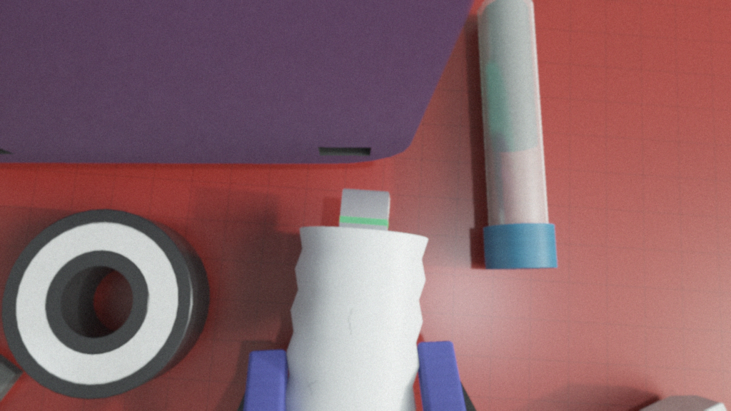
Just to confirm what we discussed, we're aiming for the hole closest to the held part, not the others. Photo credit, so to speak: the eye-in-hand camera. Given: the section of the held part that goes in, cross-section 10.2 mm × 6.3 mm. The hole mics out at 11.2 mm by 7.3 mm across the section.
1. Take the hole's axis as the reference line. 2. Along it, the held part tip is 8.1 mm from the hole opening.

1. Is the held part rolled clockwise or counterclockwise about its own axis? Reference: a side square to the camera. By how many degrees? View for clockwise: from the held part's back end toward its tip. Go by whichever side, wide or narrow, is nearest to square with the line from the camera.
counterclockwise, 5°
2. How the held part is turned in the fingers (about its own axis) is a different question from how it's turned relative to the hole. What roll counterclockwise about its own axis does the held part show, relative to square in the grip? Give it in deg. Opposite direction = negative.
6
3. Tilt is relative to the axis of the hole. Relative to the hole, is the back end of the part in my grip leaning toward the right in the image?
No
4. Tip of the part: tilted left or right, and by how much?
Right by 5°
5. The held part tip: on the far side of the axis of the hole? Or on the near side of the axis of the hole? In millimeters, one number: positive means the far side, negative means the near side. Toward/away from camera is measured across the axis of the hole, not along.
5.1
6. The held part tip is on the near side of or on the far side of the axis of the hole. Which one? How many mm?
far side, 5.1 mm
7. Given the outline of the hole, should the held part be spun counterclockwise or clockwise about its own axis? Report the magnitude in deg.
clockwise, 6°
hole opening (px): (344, 151)
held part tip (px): (367, 192)
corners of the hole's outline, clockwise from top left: (317, 147), (371, 147), (370, 155), (319, 155)
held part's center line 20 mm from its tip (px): (359, 282)
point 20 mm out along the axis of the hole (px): (344, 243)
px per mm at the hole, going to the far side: 1.2
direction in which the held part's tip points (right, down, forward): [0.09, -0.99, 0.15]
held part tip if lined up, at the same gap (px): (344, 188)
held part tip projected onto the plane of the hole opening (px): (366, 157)
